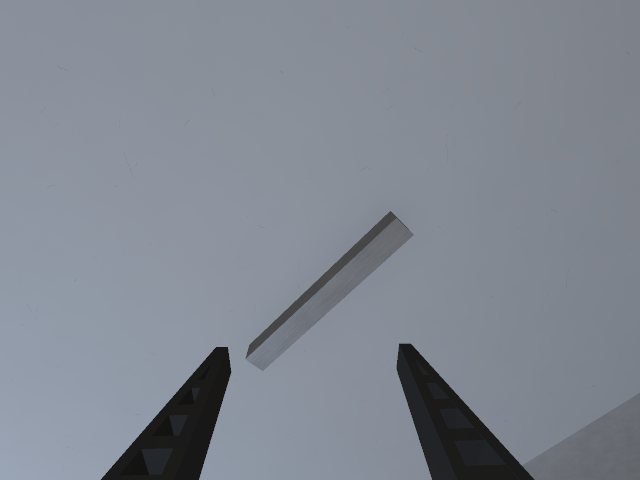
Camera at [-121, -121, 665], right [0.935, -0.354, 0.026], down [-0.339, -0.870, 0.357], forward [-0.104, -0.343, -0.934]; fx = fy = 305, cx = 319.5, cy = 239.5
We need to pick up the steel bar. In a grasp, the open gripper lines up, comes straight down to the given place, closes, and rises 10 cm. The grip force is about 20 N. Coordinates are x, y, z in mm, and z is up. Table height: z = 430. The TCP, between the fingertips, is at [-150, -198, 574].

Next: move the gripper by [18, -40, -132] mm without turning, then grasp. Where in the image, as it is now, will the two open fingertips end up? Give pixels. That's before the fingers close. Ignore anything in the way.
[312, 272] and [389, 271]

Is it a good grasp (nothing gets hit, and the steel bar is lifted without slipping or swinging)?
No
